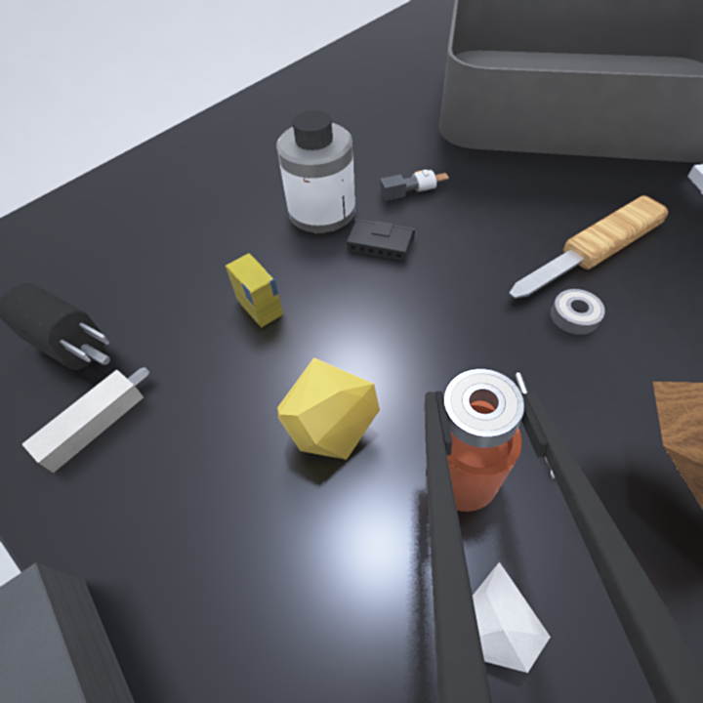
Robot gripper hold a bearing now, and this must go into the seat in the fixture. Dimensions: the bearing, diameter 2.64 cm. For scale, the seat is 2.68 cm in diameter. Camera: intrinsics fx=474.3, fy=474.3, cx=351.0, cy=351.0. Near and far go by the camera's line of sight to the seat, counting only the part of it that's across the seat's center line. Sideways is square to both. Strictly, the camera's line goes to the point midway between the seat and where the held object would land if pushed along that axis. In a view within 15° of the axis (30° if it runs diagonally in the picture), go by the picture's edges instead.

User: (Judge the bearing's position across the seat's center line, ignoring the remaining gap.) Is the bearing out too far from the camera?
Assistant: No
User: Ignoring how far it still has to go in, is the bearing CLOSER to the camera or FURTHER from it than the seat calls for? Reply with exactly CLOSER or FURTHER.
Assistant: CLOSER
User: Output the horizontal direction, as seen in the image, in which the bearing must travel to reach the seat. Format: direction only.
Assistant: right
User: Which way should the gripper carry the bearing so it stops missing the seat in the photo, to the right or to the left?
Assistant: It should carry it to the right.
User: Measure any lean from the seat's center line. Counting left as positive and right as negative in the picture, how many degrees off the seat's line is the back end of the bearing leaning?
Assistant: 4°
